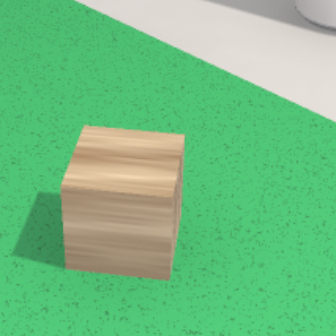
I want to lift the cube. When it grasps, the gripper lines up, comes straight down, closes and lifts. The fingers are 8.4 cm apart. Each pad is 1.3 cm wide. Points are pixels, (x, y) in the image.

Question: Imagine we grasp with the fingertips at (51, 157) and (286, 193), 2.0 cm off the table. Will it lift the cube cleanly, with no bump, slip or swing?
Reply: Yes.
